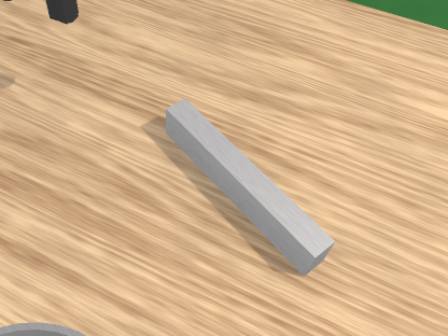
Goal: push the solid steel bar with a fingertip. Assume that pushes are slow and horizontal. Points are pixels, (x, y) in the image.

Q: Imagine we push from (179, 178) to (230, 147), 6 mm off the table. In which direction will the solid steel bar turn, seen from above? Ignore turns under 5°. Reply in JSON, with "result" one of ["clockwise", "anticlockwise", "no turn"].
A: {"result": "clockwise"}

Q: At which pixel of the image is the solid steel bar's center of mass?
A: (239, 180)
